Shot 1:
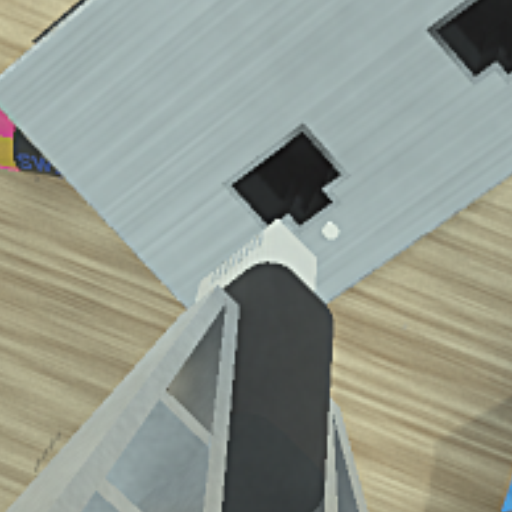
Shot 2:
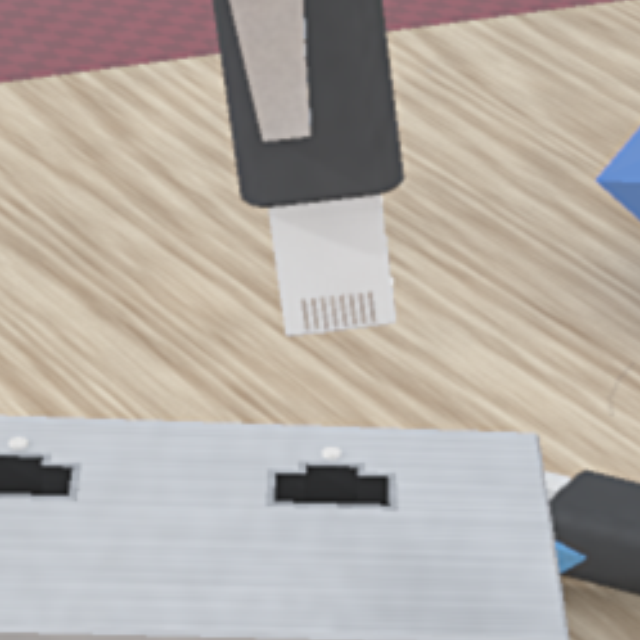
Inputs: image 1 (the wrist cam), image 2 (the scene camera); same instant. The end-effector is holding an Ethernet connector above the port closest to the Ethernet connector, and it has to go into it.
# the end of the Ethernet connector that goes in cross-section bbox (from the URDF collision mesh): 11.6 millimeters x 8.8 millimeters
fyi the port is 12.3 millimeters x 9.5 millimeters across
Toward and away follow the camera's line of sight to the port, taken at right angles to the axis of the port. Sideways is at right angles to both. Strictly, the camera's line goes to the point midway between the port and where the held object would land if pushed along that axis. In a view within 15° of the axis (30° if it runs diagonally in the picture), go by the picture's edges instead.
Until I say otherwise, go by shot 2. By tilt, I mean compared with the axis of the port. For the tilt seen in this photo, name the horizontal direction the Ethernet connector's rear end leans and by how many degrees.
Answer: Left, 10°
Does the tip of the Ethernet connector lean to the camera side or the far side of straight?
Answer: It leans to the camera side, by 3°.
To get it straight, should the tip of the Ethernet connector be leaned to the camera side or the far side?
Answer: Lean it 3° to the far side.
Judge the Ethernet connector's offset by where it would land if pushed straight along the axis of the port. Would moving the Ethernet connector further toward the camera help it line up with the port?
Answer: Yes
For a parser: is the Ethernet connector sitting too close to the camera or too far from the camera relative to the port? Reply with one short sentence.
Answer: It is too far from the camera.
